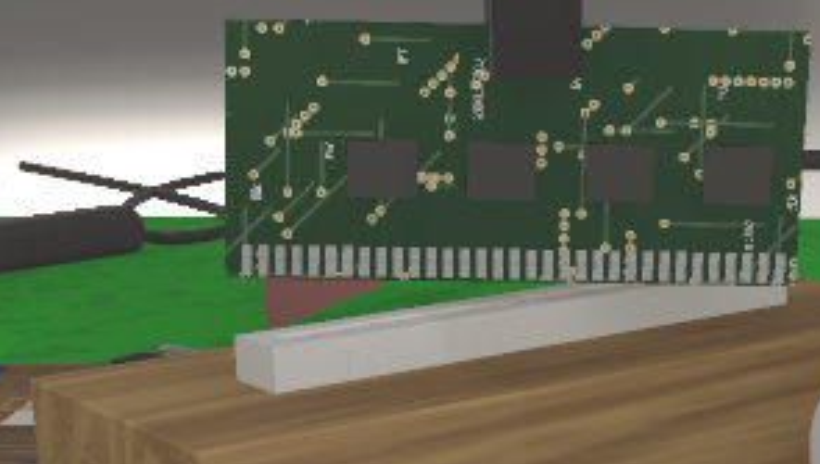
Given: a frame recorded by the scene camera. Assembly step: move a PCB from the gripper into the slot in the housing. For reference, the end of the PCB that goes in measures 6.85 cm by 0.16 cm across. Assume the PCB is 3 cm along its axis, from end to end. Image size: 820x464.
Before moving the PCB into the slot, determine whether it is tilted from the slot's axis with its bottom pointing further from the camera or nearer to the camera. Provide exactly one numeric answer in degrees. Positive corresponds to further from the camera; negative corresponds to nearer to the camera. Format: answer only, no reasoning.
-1
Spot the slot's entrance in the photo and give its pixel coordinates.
(530, 297)
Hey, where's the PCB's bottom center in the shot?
(511, 281)
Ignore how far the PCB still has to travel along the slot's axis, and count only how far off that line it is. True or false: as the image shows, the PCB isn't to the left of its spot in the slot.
False
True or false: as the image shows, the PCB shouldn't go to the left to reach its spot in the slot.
True
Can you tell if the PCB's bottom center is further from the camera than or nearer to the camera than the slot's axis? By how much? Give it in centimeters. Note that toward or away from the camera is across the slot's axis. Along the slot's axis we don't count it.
Nearer, 0.34 cm
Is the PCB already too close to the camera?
Yes
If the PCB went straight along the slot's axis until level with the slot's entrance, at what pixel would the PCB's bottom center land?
(512, 303)
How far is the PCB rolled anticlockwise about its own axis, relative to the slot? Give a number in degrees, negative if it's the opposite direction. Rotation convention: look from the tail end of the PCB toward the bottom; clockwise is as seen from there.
-31
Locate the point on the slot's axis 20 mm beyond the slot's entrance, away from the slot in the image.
(525, 133)
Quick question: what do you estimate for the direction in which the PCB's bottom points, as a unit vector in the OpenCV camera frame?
[-0.02, 0.97, 0.22]
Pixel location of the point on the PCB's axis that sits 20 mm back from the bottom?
(516, 113)
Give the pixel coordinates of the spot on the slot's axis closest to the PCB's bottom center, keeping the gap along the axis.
(529, 275)
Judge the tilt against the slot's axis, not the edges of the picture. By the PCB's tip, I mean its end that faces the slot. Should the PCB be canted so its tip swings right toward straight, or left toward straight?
Right
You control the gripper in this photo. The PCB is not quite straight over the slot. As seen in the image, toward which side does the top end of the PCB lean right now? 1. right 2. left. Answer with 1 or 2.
1
